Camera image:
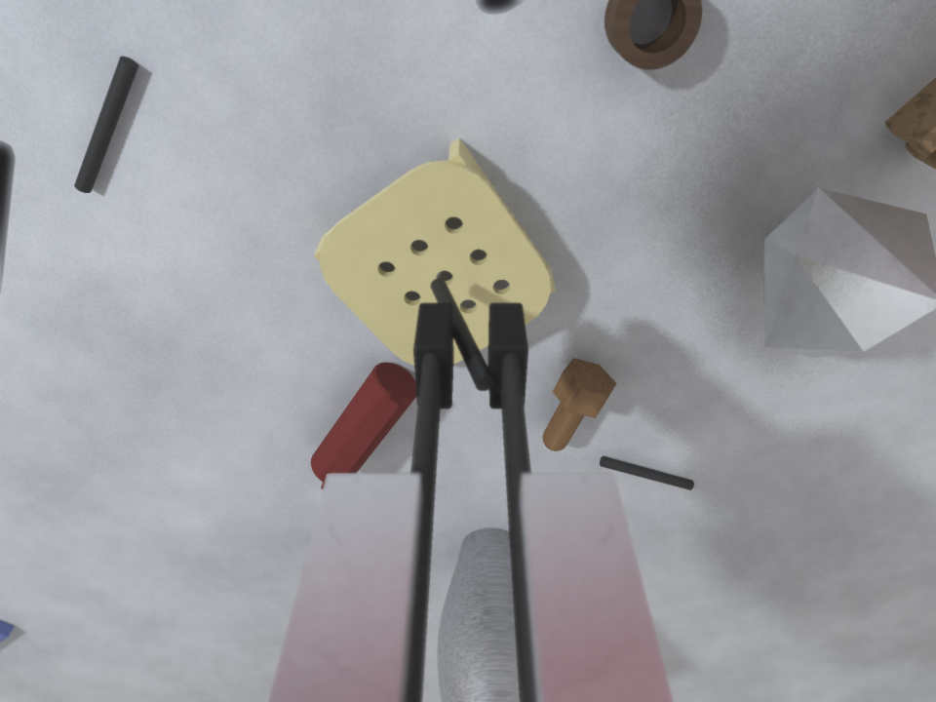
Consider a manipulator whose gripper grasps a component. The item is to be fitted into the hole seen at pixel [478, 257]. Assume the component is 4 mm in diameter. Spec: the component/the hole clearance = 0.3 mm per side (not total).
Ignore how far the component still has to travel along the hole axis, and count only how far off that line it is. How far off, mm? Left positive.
10.1 mm

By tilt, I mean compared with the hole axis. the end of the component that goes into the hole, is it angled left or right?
left

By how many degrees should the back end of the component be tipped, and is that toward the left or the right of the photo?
16.9°, toward the left.

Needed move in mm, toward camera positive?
3.0 mm
